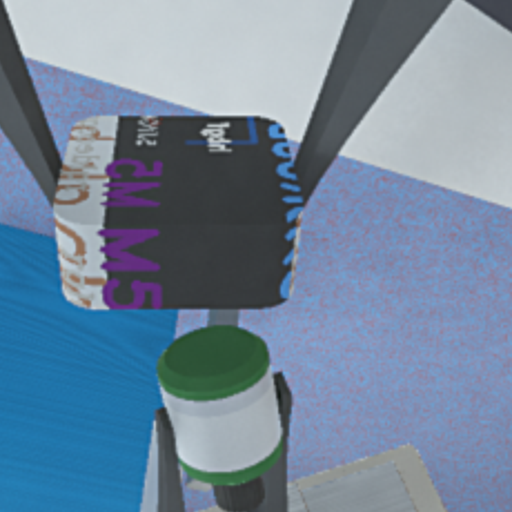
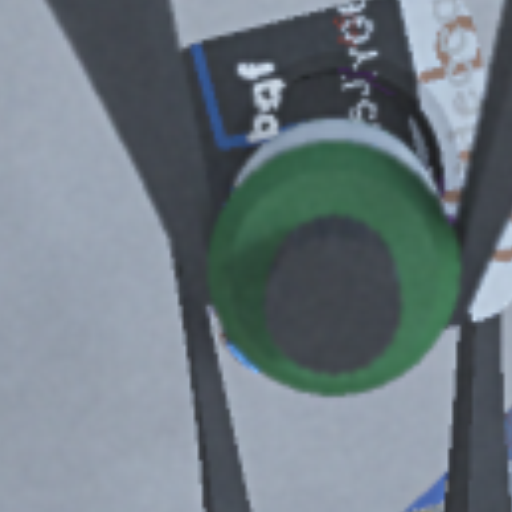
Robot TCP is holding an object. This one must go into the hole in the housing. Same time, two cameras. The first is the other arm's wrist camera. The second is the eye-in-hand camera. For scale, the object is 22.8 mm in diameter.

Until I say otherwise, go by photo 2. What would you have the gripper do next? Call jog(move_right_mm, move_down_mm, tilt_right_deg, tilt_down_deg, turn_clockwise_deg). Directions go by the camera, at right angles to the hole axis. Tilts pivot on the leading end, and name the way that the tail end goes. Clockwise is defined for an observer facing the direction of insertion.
jog(4.8, -6.4, 9, -10, 0)
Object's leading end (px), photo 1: (210, 349)
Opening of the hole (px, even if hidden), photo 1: (178, 241)
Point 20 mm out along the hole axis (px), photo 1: (178, 326)
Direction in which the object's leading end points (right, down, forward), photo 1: [-0.19, -0.83, -0.53]
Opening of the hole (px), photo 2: (345, 176)
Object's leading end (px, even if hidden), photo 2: (334, 227)
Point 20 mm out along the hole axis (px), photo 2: (375, 166)
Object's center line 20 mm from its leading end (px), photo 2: (333, 262)
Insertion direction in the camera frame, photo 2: [-0.15, -0.23, 0.96]
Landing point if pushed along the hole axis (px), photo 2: (306, 231)
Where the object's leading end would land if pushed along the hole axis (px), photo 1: (213, 256)
